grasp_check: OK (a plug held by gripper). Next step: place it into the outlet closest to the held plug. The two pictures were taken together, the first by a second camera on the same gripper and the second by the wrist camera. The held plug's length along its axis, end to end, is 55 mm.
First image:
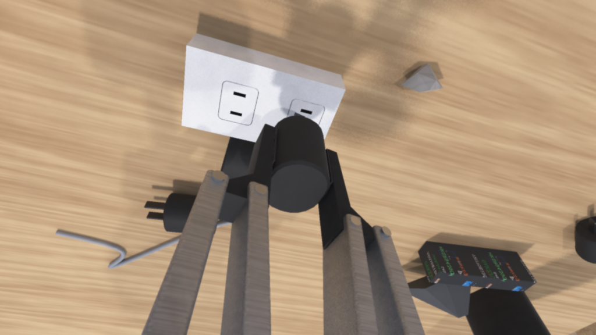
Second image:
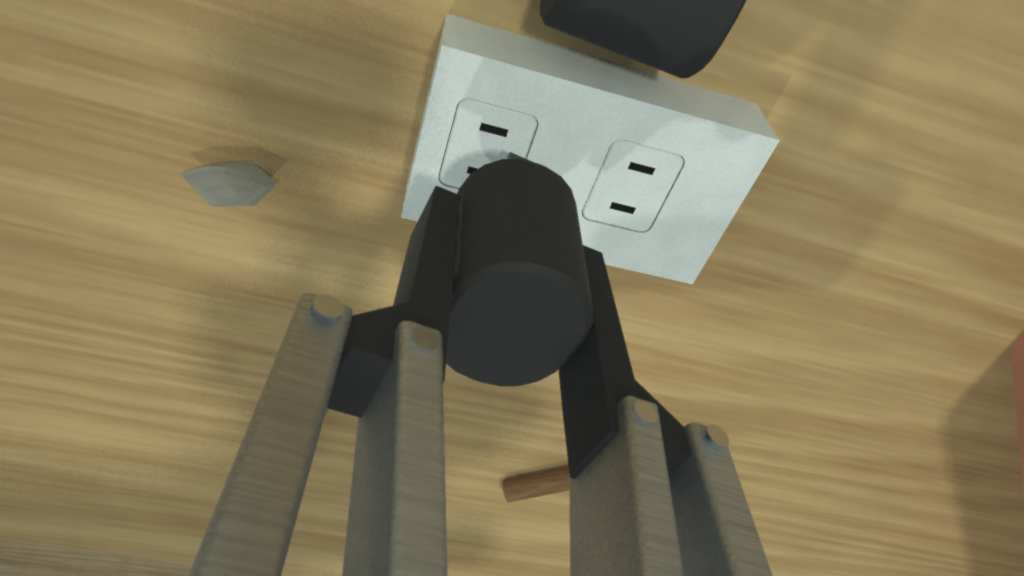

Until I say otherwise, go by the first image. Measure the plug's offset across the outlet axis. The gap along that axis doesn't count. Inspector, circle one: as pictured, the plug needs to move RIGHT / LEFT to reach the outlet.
Right
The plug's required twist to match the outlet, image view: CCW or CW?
CCW
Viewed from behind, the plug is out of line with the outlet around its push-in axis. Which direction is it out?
Clockwise
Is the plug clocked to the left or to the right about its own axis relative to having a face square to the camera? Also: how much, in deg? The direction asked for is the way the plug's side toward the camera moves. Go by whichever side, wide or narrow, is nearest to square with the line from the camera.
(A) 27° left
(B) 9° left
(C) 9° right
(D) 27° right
D
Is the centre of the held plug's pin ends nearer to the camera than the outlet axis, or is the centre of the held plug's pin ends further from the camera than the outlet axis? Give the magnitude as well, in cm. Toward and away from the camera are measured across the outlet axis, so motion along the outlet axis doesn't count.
0.31 cm nearer
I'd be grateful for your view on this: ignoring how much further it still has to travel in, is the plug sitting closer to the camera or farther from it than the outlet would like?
closer
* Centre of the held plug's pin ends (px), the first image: [294, 123]
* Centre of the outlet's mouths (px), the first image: [303, 120]
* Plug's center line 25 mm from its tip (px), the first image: [295, 149]
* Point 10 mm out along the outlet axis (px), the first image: [303, 129]
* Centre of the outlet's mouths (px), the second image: [487, 151]
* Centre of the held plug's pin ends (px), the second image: [508, 178]
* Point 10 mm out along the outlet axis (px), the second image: [486, 172]
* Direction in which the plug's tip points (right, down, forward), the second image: [-0.02, -0.65, 0.76]
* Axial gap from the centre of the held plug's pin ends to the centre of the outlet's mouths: 0.82 cm
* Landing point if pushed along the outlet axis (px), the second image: [507, 161]
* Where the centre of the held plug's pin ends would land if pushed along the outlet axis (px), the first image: [294, 116]
